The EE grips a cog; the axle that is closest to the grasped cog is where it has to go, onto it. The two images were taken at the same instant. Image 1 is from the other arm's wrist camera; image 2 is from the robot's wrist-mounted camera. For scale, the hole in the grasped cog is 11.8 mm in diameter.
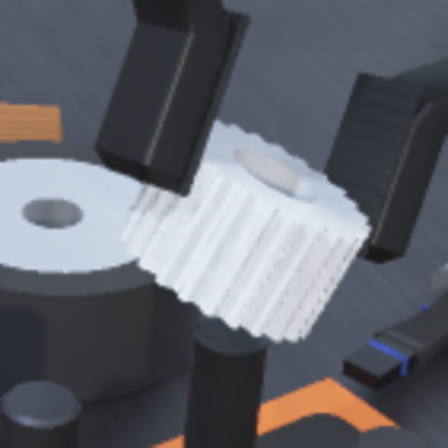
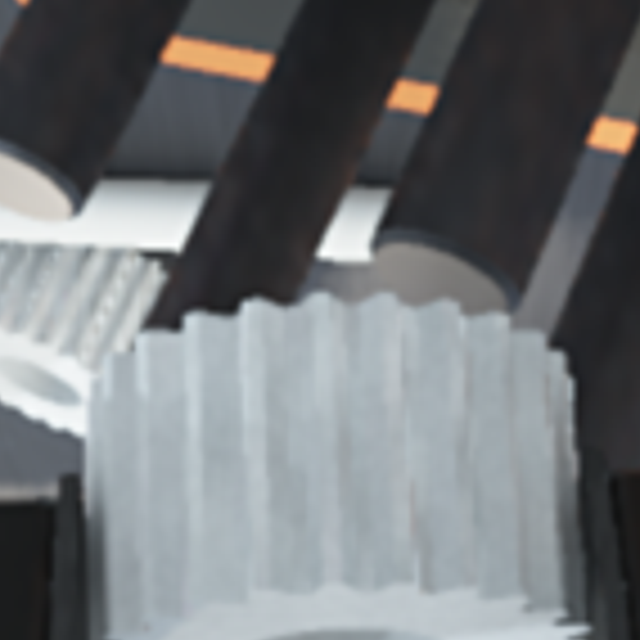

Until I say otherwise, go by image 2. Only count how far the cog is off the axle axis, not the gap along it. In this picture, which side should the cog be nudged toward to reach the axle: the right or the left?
It should be nudged toward the right.
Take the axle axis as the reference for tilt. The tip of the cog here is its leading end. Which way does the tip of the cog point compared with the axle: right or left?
Left
